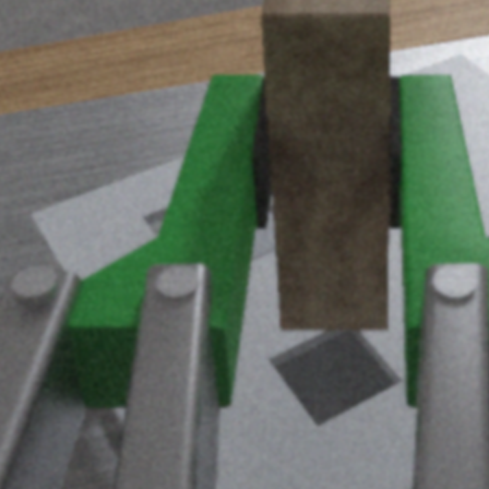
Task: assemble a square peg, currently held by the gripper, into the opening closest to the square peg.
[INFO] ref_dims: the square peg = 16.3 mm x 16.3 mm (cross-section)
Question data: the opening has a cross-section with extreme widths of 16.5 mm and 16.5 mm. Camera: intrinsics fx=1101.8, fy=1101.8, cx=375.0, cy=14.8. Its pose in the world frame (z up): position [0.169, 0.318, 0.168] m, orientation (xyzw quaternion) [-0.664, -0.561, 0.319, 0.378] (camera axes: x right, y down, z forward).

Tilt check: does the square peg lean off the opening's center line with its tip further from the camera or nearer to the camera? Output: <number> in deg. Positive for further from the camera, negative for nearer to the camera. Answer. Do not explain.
0

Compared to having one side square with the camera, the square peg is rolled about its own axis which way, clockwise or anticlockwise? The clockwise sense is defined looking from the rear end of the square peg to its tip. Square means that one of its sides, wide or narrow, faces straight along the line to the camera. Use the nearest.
clockwise

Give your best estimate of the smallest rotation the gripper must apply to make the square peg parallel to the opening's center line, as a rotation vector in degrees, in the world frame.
[0, 0, 0]

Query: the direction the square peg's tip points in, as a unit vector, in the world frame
[0.00, 0.00, -1.00]

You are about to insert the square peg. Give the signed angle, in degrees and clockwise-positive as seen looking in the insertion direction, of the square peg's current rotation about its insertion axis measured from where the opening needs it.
+33°

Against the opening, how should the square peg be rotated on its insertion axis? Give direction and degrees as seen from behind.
Anticlockwise 33°

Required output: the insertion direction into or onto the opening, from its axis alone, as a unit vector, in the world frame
[0.00, 0.00, -1.00]

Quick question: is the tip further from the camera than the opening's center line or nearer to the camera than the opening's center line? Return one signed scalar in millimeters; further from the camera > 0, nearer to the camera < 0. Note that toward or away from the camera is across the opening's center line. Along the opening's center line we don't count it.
-3

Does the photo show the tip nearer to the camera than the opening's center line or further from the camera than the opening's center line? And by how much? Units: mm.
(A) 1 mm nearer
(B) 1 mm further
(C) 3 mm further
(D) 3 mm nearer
D

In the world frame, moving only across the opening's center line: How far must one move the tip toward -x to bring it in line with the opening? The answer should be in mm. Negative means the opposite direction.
3

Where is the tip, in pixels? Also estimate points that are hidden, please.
(336, 293)

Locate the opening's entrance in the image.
(334, 370)

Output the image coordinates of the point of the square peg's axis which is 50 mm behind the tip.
(329, 20)

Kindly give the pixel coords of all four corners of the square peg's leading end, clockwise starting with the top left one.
(290, 259), (384, 259), (385, 330), (283, 330)

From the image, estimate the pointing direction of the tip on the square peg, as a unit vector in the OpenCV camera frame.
[0.00, 0.86, 0.51]

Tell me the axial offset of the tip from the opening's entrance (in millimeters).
20 mm

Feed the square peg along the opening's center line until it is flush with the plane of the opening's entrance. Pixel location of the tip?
(338, 382)
